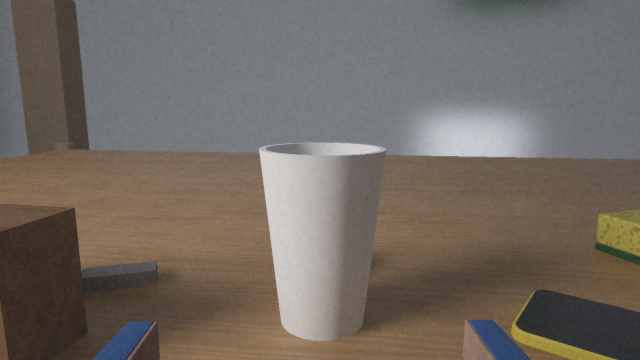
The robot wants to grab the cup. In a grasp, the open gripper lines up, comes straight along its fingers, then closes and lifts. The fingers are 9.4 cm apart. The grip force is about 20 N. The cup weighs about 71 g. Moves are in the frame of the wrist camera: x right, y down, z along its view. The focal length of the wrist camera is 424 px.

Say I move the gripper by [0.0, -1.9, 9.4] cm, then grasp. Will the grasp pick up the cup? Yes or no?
No
